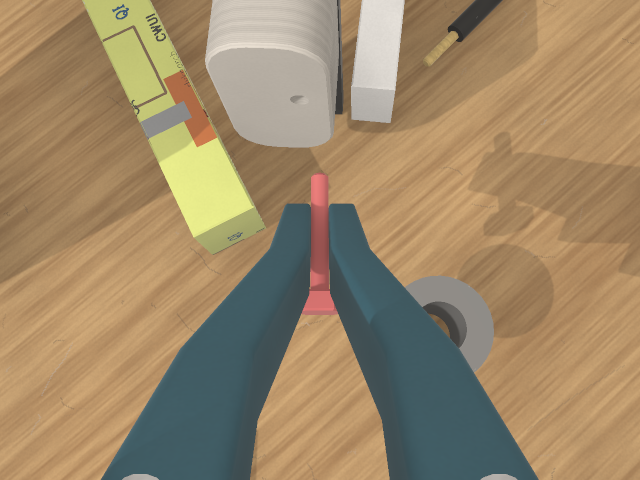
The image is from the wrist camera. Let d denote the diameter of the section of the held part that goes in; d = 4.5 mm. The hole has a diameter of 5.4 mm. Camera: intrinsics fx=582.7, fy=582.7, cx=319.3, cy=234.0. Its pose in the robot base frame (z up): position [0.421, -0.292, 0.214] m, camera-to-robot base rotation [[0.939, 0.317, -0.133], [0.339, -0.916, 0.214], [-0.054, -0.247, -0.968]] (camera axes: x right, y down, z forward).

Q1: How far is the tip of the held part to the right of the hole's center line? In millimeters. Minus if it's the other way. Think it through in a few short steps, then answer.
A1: Tip at (319, 174), hole at (299, 100)
Gap along the axis ≈ 23.3 mm
Pushed straight in, it lands at (325, 92)
Its miss has a component of 25.1 px to the right
Scale that way ≈ 3.67 px/mm
Offset = 25.1 / 3.67 = 6.8 mm
Answer: 6.8
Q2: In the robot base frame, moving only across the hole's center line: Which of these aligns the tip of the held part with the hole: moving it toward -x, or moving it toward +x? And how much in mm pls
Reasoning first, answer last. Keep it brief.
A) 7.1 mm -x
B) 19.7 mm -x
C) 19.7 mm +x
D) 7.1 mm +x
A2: Move to the right ≈ -6.8 mm, along [0.96, 0.27, -0.10]
Move away from the viewer ≈ 5.4 mm, along [-0.10, -0.03, -0.99]
x: -6.8 × 0.96 + 5.4 × -0.1 = -7.1 mm
Answer: A
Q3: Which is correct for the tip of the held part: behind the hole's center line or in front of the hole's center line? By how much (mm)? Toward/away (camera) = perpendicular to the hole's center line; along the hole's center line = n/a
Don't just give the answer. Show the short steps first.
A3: Tip at (319, 174), hole at (299, 100)
Gap along the axis ≈ 23.3 mm
Pushed straight in, it lands at (325, 92)
Its miss has a component of 9.4 px toward the viewer
Scale that way ≈ 1.73 px/mm
Offset = 9.4 / 1.73 = 5.4 mm
Answer: in front, 5.4 mm
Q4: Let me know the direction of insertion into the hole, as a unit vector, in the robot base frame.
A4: [-0.28, 0.96, 0.00]
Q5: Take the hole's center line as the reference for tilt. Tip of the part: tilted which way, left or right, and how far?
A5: 4° to the left
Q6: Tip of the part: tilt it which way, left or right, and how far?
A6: 4° to the right
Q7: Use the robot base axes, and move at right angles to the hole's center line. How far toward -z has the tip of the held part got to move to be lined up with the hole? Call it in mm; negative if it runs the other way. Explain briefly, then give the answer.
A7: Move to the right ≈ -6.8 mm, along [0.96, 0.27, -0.10]
Move away from the viewer ≈ 5.4 mm, along [-0.10, -0.03, -0.99]
z: -6.8 × -0.1 + 5.4 × -0.99 = -4.7 mm
Answer: 4.7
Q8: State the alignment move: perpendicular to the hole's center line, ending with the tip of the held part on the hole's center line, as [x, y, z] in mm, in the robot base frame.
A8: [-7.1, -2.0, -4.7]
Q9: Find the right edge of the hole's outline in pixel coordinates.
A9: (309, 100)
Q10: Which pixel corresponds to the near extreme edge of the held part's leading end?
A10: (320, 172)
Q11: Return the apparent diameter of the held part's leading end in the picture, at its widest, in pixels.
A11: 11 px
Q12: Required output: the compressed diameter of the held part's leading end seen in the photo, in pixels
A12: 4 px
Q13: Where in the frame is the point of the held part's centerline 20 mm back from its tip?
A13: (319, 250)
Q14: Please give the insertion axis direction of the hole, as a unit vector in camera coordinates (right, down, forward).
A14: [0.07, -0.97, 0.24]
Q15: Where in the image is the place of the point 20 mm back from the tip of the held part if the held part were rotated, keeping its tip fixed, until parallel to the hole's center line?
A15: (314, 250)
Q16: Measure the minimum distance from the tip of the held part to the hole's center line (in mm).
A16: 8.7 mm
